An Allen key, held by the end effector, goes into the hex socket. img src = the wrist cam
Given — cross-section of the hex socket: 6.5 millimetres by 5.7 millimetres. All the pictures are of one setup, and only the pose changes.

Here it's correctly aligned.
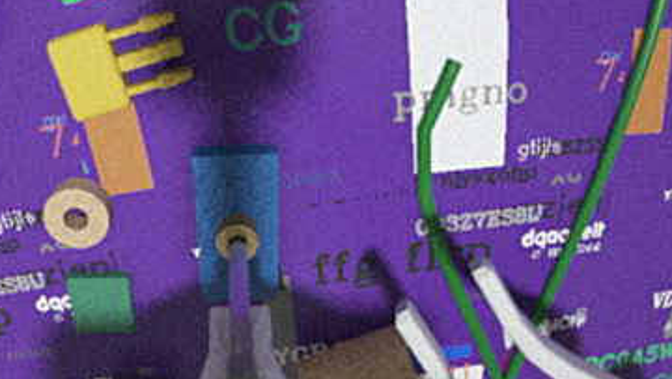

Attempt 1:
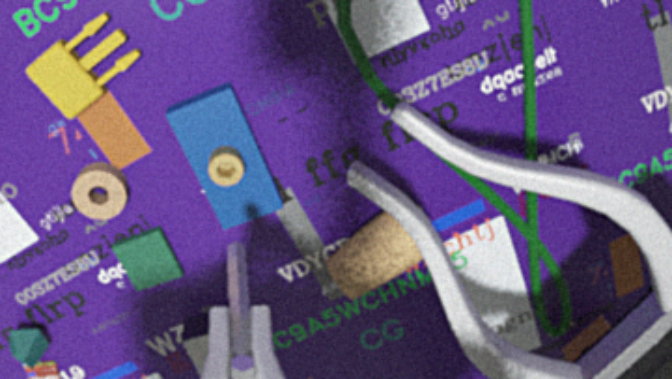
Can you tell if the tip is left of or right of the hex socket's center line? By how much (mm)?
2.6 mm right

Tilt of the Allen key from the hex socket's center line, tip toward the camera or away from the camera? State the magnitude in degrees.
0°

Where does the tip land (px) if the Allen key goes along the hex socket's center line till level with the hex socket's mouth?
(233, 178)

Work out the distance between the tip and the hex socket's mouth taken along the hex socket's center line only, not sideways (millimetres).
46.9

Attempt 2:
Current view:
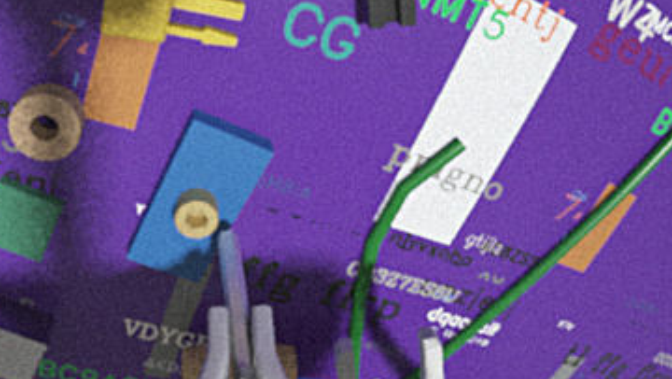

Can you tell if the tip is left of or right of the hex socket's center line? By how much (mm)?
8.8 mm right

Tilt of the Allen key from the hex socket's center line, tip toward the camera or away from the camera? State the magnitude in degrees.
5° toward

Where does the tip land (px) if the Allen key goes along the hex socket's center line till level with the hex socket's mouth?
(227, 233)

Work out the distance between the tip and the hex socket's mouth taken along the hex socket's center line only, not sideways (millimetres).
1.6

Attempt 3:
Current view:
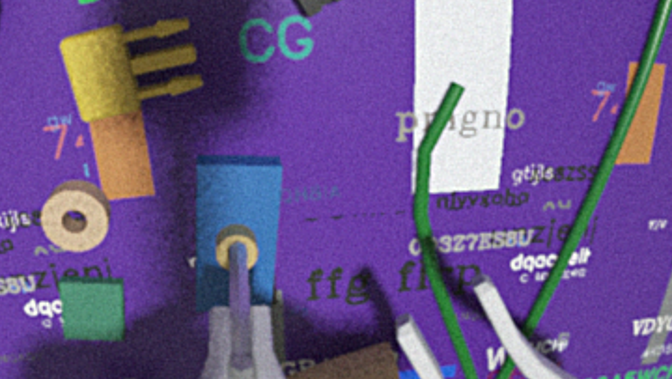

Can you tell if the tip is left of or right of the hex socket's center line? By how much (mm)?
0.4 mm right

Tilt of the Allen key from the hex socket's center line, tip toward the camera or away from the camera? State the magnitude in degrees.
2° toward

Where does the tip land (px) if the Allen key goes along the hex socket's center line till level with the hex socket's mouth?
(237, 246)

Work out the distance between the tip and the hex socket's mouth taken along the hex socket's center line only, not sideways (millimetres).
1.4

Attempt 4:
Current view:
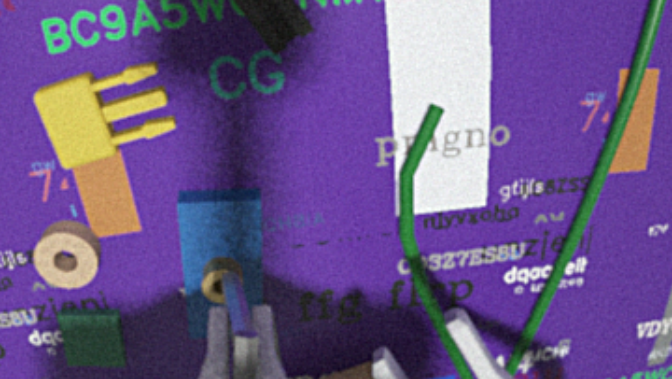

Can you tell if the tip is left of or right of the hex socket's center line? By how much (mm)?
2.3 mm right

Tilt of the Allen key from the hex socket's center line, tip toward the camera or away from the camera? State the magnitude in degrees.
18° away

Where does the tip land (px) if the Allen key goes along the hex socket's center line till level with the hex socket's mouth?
(229, 277)

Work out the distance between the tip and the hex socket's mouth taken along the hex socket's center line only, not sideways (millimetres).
1.0

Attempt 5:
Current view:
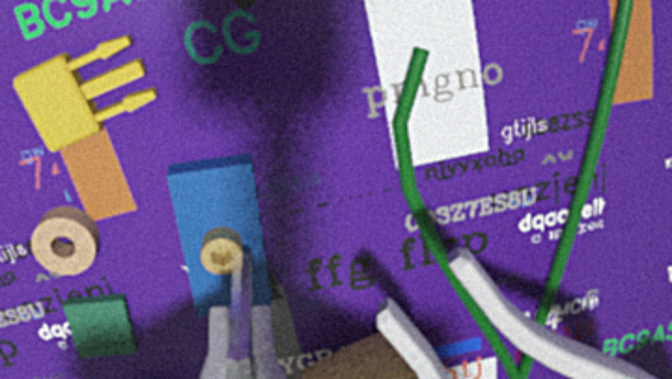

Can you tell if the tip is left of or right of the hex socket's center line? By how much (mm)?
6.3 mm right

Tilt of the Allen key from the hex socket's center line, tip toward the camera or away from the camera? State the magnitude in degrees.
5° away

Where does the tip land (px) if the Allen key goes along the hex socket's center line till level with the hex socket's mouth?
(242, 258)

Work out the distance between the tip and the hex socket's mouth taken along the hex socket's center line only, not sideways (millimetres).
0.4

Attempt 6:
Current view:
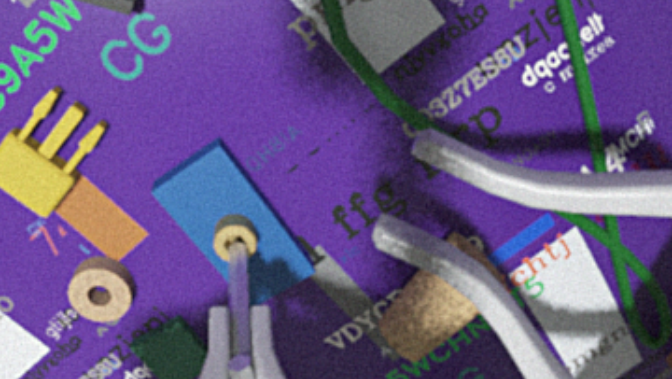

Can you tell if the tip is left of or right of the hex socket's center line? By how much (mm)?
0.8 mm right

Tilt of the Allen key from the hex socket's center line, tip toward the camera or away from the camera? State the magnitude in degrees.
2° toward

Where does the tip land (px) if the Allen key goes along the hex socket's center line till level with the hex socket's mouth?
(238, 248)

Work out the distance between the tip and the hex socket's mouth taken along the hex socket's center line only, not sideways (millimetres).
0.2

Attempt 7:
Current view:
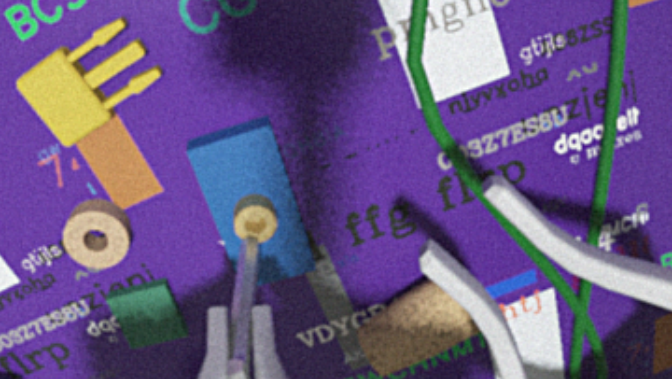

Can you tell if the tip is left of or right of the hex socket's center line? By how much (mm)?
1.9 mm left

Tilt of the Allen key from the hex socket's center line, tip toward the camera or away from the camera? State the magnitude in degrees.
2° toward

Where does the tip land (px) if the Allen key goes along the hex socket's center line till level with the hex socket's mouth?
(250, 241)

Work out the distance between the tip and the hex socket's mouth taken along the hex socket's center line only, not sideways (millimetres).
1.8
